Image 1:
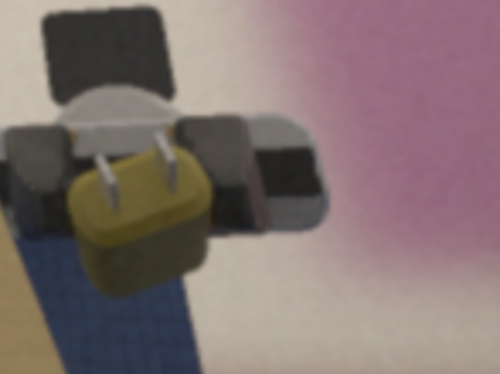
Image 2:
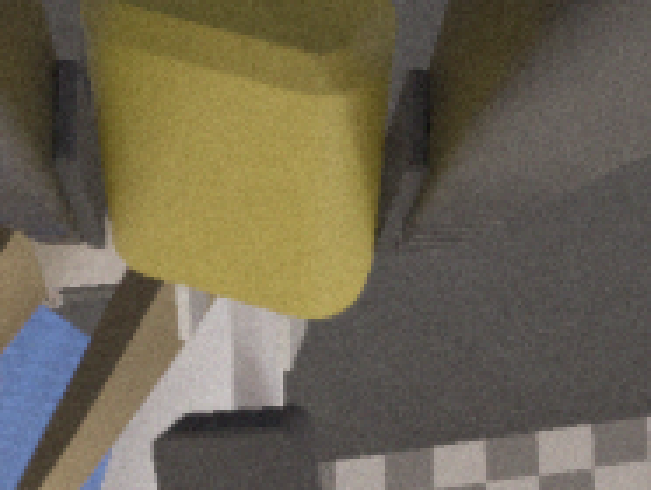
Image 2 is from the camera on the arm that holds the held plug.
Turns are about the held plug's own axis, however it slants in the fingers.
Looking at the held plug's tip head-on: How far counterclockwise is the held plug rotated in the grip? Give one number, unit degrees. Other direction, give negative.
18
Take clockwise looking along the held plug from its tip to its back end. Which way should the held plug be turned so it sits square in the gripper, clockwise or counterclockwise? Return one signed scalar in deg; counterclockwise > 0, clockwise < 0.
-18
